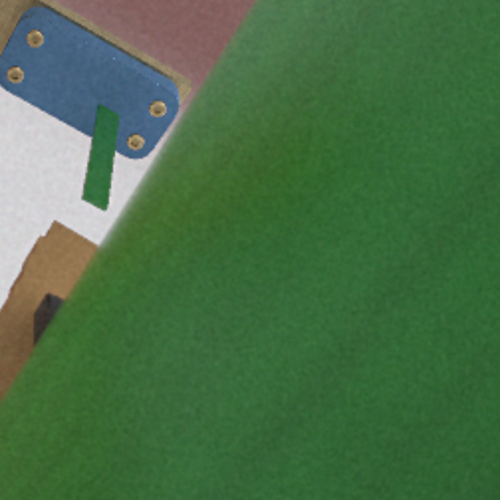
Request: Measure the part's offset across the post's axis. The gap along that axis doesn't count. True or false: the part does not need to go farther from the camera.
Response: False
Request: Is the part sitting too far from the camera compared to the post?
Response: No
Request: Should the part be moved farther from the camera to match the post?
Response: Yes
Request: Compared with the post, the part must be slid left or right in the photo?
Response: Right
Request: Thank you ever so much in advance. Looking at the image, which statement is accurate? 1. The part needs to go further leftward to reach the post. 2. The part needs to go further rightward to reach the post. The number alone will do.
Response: 2
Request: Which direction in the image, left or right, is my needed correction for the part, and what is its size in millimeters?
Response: Right, 3.5 mm
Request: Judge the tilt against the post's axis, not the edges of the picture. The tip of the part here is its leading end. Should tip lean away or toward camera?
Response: toward
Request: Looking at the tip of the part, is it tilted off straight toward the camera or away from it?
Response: Away
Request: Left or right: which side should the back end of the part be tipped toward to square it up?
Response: Right
